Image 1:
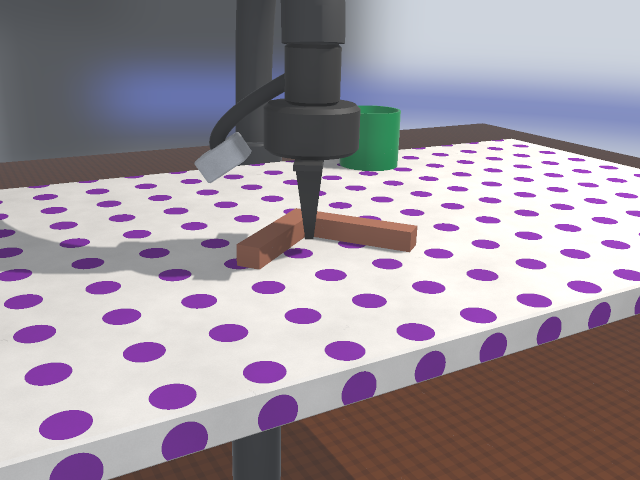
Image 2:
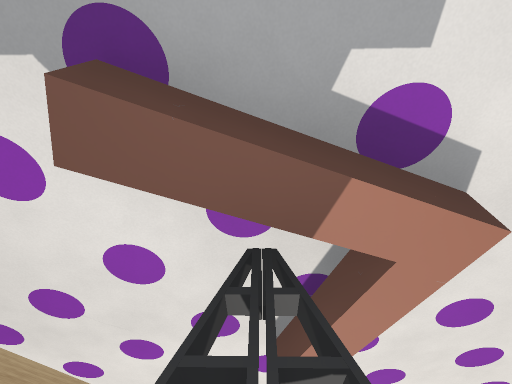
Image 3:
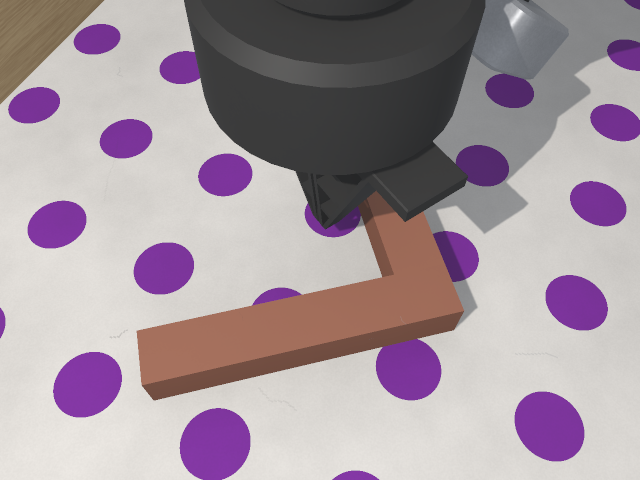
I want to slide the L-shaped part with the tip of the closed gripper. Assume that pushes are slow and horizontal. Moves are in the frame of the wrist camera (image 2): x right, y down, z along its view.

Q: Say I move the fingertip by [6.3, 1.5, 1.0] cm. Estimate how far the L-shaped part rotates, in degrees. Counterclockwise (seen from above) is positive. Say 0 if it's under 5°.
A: 0

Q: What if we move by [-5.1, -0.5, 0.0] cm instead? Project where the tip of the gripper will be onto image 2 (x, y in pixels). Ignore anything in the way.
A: [116, 241]
